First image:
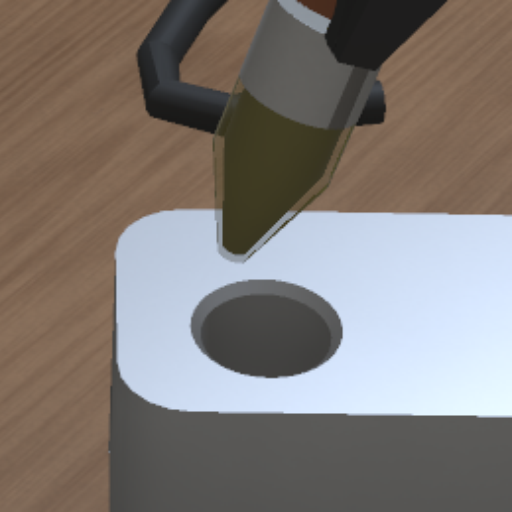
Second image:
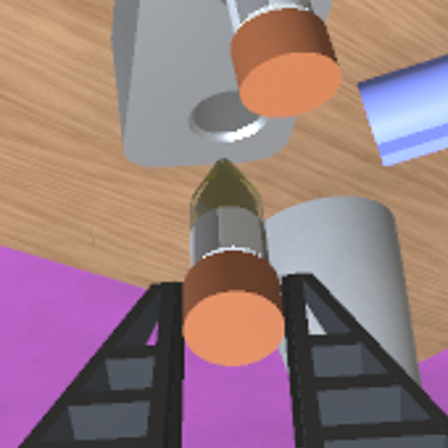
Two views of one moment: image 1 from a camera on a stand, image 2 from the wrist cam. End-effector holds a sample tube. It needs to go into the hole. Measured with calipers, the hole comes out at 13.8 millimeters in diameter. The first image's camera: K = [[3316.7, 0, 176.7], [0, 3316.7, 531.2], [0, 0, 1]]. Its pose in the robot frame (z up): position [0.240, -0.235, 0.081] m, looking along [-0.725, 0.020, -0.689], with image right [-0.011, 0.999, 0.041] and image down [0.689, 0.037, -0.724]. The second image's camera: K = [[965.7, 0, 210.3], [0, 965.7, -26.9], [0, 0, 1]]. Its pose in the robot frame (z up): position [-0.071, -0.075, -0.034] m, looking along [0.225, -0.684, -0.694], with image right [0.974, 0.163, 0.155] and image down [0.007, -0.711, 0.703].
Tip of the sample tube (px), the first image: [231, 254]
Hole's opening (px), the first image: [266, 327]
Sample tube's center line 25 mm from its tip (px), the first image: [319, 46]
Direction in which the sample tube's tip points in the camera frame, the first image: [-0.34, 0.79, 0.52]
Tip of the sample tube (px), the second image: [223, 165]
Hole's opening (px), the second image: [229, 116]
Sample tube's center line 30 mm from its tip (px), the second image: [231, 282]
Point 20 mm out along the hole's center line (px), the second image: [248, 208]
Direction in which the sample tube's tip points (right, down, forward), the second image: [-0.03, -0.44, 0.90]
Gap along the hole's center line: 8 mm
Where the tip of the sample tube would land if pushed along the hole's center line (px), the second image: [216, 129]
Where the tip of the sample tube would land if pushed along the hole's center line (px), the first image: [227, 315]

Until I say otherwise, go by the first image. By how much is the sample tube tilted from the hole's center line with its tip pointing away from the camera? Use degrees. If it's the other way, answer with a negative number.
-11

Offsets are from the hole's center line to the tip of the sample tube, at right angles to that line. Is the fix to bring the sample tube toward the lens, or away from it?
Toward the lens, 2 mm.

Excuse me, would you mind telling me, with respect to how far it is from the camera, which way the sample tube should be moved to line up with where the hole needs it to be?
Nearer the camera

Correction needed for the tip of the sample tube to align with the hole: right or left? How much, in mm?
Right, 4 mm

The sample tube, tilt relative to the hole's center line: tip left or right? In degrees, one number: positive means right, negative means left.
-17

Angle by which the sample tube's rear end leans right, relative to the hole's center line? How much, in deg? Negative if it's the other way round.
17
